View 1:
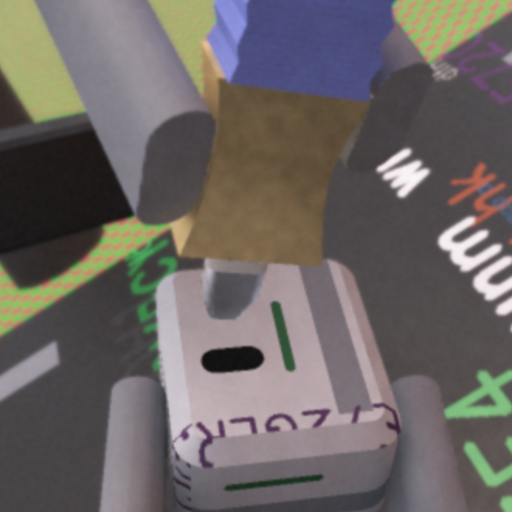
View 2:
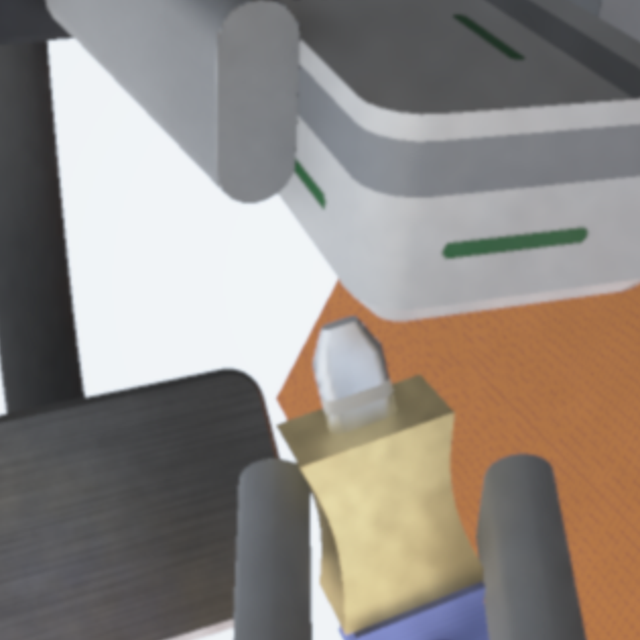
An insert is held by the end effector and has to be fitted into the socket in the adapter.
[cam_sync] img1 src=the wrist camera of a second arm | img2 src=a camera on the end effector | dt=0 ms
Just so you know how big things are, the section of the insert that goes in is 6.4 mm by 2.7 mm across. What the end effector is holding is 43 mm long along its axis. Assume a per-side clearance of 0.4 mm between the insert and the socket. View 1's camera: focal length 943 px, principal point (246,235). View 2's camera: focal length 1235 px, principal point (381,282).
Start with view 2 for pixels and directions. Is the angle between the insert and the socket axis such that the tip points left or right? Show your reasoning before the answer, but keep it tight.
Tip at (339,322)
30 mm back along its center line: (408,603)
If it were straight, that would be at (323,588)
The difference has a component of 84.9 px right
At about 10.38 px/mm, that's 84.9 / 10.38 = 8.2 mm
Its back end leans asin(8.2 / 30) = 16° that way, so its tip points left
So: Left
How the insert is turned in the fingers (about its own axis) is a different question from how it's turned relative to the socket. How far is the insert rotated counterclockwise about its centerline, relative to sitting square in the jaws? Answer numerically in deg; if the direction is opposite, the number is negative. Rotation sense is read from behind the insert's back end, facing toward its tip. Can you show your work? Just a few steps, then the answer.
Across its tip, its midline runs from (322,328) to (357,317)
Square in the fingers, that would run from (321,326) to (358,318)
So it's rolled about 15° clockwise
So: -15
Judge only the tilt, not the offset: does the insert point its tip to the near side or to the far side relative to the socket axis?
Far side
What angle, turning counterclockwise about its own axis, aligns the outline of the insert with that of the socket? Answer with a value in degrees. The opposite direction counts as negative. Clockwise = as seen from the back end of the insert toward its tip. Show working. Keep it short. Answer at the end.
Across its tip, its midline runs from (322,328) to (357,317)
Matched to the socket, that would run from (322,329) to (357,316)
So it's rolled about 2° counterclockwise
So: -2
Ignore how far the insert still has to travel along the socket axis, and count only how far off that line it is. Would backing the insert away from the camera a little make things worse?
Yes
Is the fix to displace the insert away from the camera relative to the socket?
No
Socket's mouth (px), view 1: (232,359)
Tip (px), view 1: (223,315)
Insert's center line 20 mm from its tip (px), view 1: (267,142)
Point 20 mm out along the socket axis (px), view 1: (236,229)
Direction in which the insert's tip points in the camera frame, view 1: [-0.22, 0.85, 0.48]
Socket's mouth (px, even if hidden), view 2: (378,222)
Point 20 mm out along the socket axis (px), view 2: (362,428)
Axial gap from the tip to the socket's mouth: 10.8 mm
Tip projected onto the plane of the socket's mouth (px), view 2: (346,209)
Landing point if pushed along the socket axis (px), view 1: (221,381)
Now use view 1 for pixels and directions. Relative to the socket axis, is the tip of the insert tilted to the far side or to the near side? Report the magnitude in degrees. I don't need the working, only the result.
Near side, 13 degrees
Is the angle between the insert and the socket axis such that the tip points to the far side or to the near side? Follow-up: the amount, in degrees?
Near side, 13 degrees
